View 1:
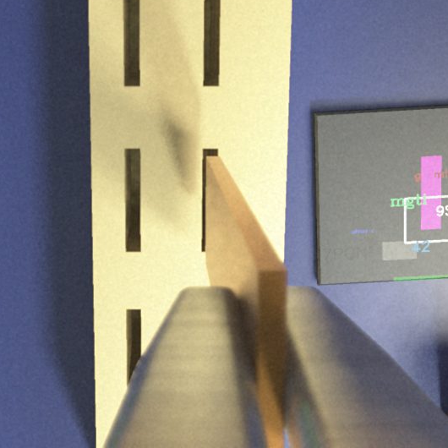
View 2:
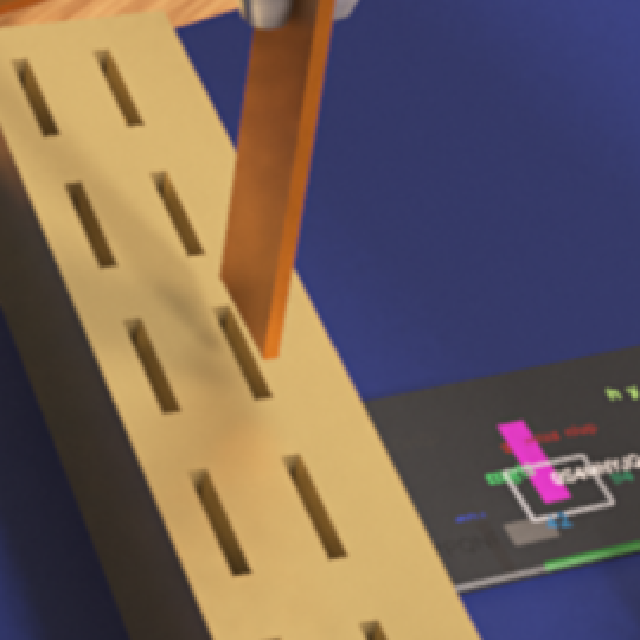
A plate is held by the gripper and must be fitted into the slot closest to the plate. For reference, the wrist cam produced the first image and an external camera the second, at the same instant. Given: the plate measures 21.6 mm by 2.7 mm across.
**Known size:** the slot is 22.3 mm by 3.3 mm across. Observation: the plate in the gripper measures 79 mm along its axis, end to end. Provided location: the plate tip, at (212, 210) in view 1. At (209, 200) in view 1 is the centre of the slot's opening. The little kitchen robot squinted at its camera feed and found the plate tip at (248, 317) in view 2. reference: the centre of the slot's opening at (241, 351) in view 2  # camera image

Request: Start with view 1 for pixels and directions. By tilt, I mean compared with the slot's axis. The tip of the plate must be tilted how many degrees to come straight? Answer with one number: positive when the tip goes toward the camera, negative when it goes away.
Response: +4°

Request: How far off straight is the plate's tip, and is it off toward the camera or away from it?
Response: 4°, away from the camera

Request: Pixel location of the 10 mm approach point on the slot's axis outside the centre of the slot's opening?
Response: (213, 214)

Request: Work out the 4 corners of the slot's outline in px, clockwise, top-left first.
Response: (202, 148), (218, 148), (216, 252), (201, 252)

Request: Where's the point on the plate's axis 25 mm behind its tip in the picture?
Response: (222, 241)

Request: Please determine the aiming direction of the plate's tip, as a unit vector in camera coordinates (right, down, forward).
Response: [0.00, -0.11, 0.99]

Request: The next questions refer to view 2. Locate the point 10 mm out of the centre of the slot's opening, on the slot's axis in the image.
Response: (250, 309)

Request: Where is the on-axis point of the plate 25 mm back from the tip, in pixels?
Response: (266, 198)

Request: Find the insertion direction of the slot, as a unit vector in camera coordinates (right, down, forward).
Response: [-0.09, 0.74, 0.67]

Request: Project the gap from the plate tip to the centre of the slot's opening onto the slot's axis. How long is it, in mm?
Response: 7.8 mm

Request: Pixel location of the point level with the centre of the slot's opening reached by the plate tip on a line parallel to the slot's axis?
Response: (241, 350)

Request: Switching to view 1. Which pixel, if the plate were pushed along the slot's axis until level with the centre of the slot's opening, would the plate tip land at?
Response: (209, 200)

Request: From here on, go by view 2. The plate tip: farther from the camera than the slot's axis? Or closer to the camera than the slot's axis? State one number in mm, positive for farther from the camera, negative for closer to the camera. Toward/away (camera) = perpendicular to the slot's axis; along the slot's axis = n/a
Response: 0.2

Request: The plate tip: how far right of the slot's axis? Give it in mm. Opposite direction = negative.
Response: 0.0

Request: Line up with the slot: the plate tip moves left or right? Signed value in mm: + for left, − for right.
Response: 0.0
